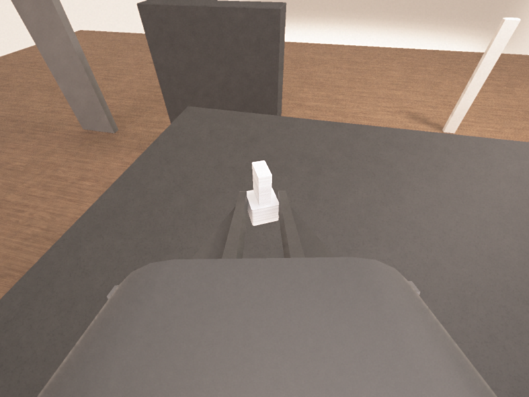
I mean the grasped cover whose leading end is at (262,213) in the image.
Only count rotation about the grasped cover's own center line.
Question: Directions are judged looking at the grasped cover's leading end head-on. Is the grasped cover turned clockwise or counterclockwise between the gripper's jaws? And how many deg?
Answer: Clockwise, 15 degrees

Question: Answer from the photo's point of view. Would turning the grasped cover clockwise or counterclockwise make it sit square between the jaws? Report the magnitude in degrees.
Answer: Clockwise, 15 degrees
